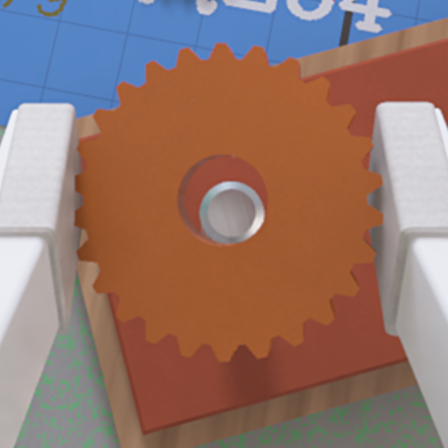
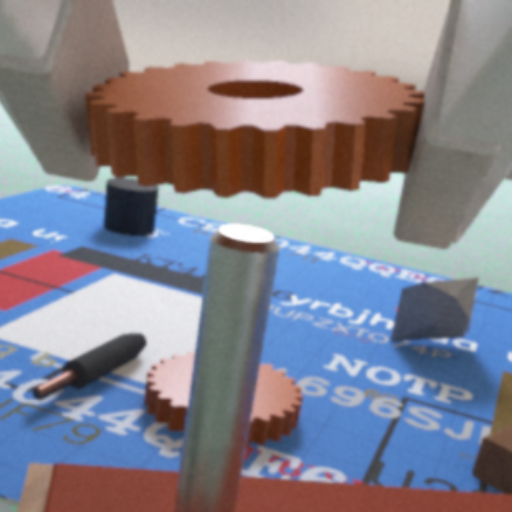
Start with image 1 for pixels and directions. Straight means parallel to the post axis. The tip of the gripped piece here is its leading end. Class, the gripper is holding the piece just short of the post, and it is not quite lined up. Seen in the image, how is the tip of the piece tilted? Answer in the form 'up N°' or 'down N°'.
up 7°
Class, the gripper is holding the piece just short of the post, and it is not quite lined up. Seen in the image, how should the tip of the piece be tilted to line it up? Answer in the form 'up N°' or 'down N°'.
down 7°
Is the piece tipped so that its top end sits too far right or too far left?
left
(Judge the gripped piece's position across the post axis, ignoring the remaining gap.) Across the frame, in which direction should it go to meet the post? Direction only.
right
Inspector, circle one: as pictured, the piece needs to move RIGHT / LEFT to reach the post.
Right
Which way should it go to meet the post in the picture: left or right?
Right
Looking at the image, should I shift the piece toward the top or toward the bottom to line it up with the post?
Shift it toward the bottom of the image.
